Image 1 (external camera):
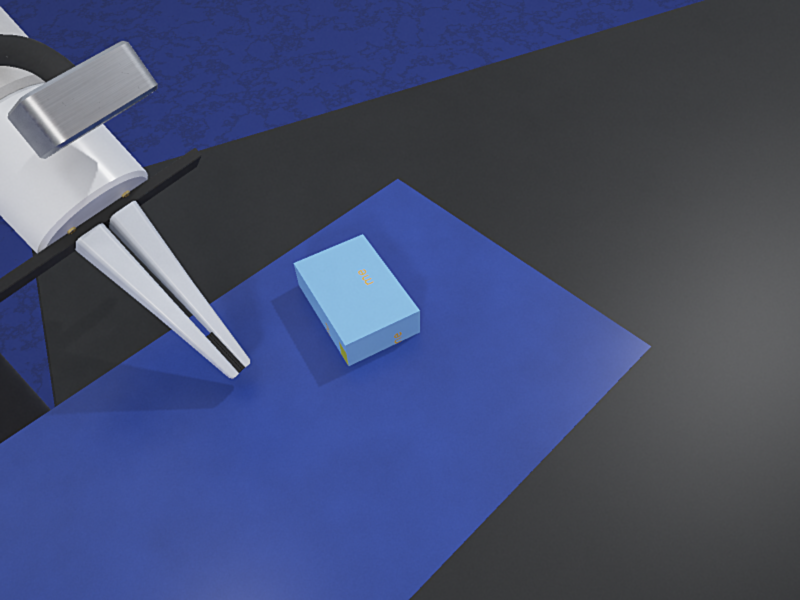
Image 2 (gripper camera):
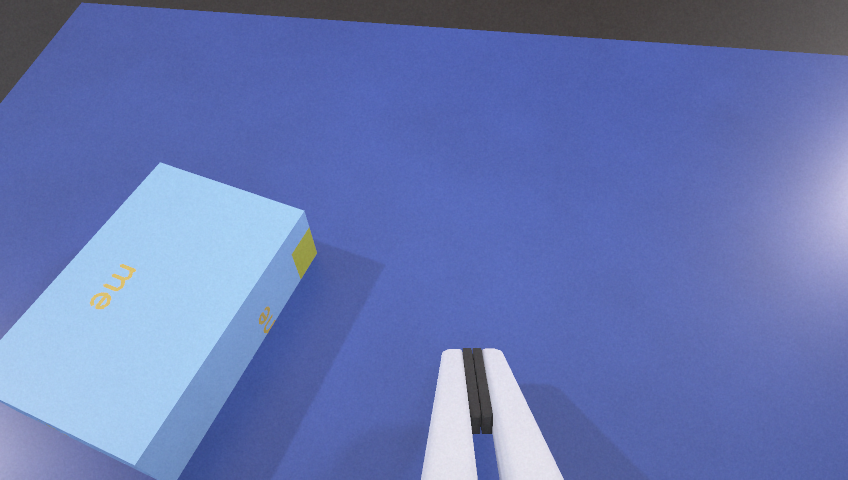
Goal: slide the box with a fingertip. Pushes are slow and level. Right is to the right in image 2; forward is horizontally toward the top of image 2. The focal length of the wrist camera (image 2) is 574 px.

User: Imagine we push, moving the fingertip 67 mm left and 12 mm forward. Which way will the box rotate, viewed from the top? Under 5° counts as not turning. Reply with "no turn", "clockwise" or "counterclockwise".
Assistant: no turn
